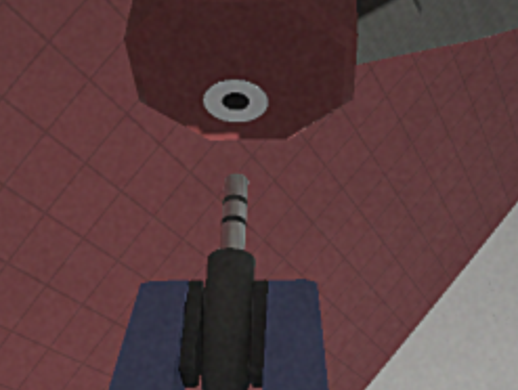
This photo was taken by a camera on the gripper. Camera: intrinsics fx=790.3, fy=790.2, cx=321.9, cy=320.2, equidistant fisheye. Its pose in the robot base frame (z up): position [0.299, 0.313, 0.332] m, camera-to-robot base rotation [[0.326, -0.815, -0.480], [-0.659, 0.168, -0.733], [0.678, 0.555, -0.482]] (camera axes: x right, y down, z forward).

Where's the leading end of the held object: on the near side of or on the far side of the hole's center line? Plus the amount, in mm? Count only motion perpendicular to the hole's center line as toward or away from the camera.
Far side, 10 mm
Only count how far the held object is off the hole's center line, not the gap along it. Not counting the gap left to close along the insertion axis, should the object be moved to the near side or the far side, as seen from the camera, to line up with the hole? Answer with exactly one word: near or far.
near
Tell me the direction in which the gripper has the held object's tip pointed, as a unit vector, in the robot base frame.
[0.53, -0.46, -0.71]
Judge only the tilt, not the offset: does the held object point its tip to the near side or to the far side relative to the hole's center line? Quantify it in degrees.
0 degrees
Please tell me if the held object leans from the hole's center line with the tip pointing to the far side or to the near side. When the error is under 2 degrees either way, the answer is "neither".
neither
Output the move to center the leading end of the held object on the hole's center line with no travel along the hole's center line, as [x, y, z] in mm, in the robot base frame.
[7.6, 5.4, 2.1]
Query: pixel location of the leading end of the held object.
[236, 177]
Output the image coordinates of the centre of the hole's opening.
[235, 101]
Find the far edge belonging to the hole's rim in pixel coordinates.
[235, 110]
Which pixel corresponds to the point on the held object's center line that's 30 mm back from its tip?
[226, 367]
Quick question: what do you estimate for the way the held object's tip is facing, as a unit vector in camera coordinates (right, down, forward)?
[-0.01, -0.90, 0.43]
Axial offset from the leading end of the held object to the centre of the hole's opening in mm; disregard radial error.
7 mm
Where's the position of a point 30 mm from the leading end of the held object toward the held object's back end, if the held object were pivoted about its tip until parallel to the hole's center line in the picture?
[226, 367]
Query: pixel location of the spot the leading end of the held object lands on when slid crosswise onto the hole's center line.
[232, 137]
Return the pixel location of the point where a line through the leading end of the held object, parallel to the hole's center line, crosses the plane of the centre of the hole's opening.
[238, 142]
